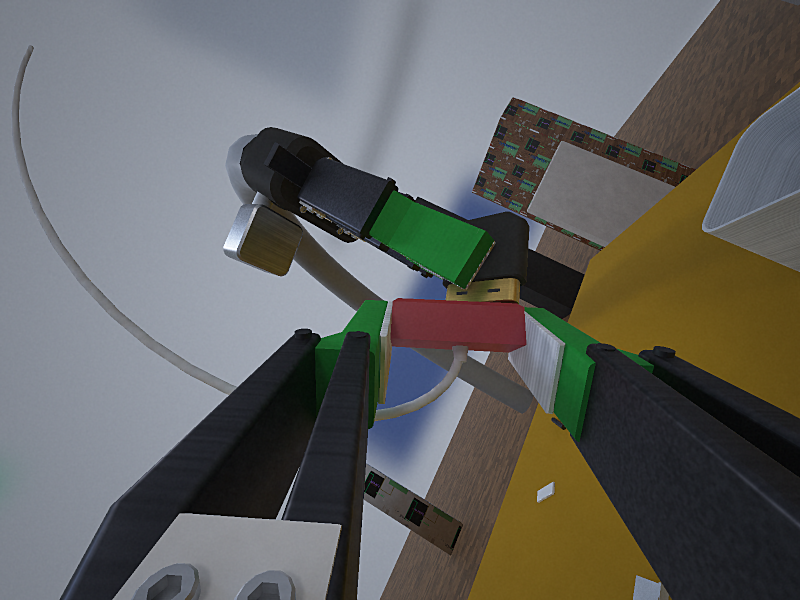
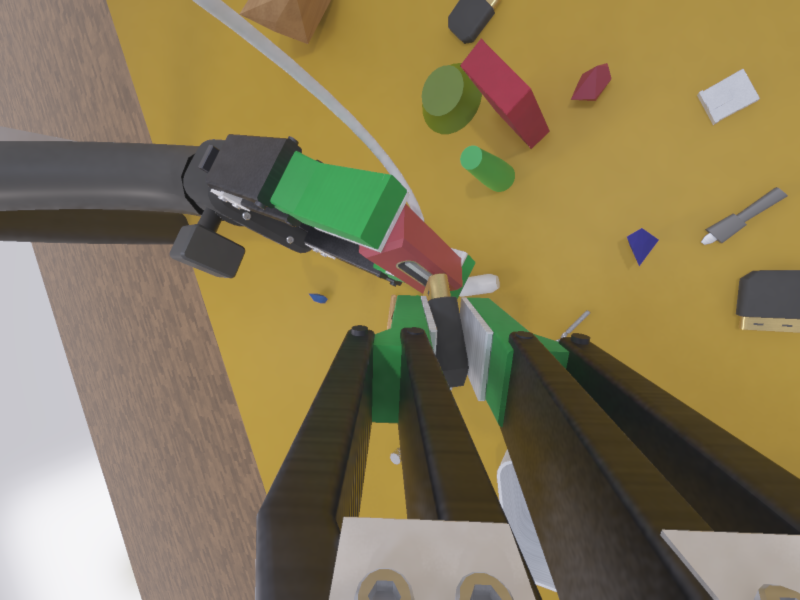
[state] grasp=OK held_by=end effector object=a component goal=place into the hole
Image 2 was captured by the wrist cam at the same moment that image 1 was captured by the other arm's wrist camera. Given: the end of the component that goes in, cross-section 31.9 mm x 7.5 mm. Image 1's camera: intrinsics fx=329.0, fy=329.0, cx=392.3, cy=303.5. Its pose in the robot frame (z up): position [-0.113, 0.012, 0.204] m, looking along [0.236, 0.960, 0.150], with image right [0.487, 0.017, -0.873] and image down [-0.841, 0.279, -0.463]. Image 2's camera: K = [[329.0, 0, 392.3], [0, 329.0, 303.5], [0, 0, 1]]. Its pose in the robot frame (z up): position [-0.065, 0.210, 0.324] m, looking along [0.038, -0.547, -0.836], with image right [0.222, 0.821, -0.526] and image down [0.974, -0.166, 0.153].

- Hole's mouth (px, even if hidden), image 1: x=460, y=307
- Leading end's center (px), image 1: x=479, y=305
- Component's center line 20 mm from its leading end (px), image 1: x=484, y=264
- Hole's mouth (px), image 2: x=423, y=277
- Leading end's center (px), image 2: x=433, y=286
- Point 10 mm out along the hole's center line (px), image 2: x=423, y=299
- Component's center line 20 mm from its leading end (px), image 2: x=440, y=330
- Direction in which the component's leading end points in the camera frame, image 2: [-0.12, -0.96, 0.27]
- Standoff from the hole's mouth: 2 mm
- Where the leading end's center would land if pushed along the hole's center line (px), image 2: x=433, y=283
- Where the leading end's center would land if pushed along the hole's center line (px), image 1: x=479, y=309
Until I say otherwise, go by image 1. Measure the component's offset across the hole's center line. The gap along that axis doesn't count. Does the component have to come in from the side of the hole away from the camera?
Yes
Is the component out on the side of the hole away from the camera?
Yes
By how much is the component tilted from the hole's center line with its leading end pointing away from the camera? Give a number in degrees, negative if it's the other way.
-6
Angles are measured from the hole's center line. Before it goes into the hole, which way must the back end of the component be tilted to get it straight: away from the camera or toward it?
The back end must be tilted 6° toward the camera.
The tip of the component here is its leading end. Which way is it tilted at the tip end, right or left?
left
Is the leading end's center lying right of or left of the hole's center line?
Right
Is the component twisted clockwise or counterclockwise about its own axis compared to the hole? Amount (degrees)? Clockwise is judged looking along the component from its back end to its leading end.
35° clockwise
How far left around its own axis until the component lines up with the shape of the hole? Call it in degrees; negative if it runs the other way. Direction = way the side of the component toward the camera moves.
-35
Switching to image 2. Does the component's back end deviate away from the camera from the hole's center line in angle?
Yes
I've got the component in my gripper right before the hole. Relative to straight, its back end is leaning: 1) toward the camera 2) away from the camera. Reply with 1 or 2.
2
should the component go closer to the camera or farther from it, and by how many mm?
closer to the camera, 7 mm
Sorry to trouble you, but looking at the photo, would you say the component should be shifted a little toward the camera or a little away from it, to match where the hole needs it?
toward
